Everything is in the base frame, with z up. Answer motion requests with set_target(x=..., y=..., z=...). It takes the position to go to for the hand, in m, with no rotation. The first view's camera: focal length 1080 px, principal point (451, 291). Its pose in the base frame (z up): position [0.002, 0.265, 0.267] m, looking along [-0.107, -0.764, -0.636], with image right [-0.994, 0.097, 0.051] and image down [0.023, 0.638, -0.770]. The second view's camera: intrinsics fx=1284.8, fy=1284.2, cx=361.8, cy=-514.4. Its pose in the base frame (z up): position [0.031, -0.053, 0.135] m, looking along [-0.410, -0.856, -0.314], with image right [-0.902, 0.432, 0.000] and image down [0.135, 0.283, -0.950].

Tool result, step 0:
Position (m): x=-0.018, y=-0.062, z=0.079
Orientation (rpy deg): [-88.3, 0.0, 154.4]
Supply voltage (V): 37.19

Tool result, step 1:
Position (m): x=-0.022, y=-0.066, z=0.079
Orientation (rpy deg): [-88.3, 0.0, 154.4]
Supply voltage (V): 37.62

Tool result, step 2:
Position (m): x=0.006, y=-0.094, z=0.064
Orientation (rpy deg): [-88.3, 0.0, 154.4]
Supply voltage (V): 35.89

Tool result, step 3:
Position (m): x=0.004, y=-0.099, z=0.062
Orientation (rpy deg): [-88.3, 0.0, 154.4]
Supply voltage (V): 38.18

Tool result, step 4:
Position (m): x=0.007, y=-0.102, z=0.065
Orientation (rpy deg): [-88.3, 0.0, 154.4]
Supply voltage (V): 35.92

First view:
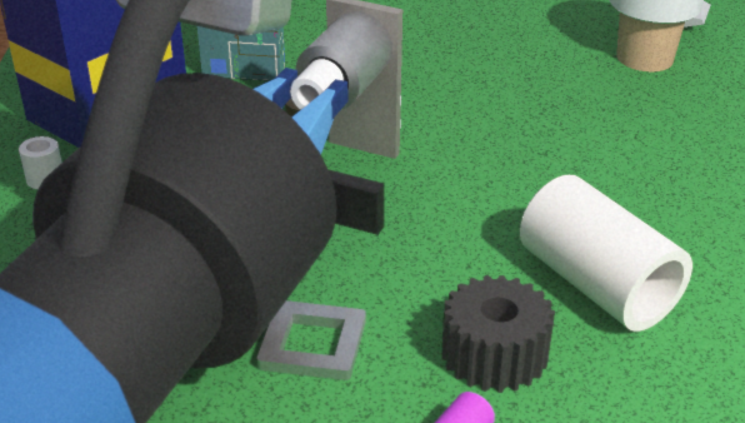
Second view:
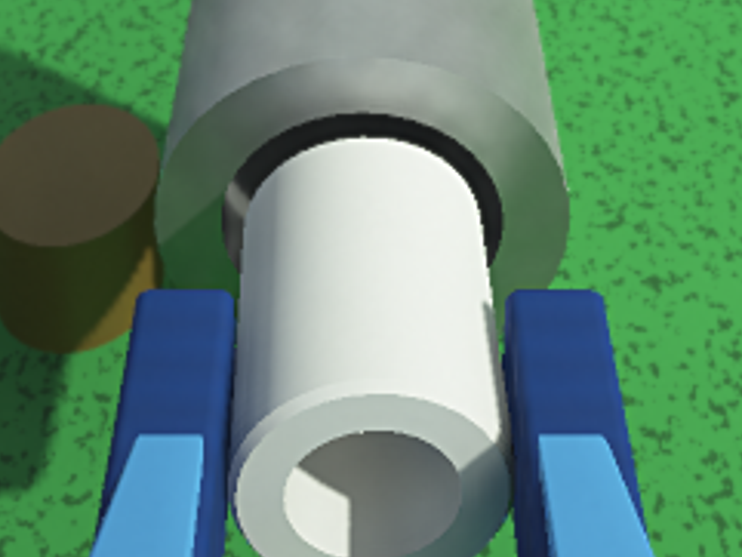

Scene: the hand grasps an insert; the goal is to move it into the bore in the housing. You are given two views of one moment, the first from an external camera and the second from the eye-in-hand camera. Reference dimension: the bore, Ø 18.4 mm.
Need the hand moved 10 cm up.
set_target(x=0.007, y=-0.102, z=0.165)
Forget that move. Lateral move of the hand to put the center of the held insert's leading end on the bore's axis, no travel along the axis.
set_target(x=0.007, y=-0.102, z=0.064)
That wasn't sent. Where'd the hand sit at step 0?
x=-0.018, y=-0.062, z=0.079
